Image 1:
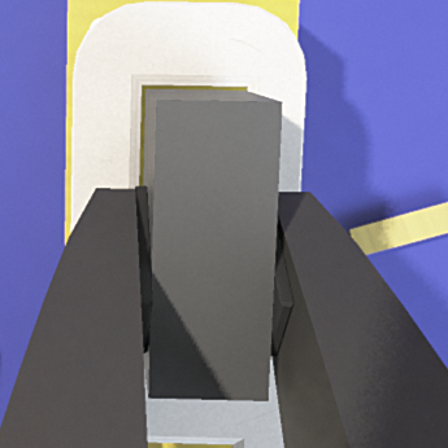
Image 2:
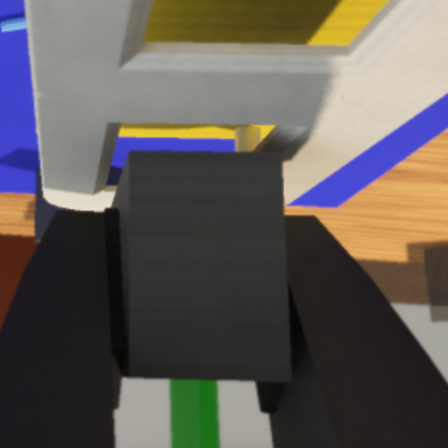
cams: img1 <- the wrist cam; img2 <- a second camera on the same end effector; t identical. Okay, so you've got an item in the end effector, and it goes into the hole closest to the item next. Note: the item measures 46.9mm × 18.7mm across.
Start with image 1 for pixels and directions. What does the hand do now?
It's lined up and straight, so push it straight in.
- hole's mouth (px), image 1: x=191, y=211
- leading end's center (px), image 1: x=192, y=214
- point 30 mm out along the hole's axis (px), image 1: x=214, y=254
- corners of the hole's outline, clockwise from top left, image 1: x=141, y=84, x=249, y=86, x=238, y=333, x=135, y=331
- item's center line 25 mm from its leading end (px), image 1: x=211, y=250
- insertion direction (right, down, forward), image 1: [0.02, -0.12, 0.99]
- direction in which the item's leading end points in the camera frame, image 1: [0.02, -0.12, 0.99]
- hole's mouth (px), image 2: x=179, y=170
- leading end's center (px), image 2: x=180, y=187
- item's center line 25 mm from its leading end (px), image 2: x=182, y=361
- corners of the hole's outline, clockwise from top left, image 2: x=123, y=127, x=288, y=129, x=219, y=200, x=103, y=198
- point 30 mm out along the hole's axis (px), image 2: x=182, y=378
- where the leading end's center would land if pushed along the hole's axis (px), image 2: x=180, y=170
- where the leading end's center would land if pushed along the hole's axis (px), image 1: x=190, y=210
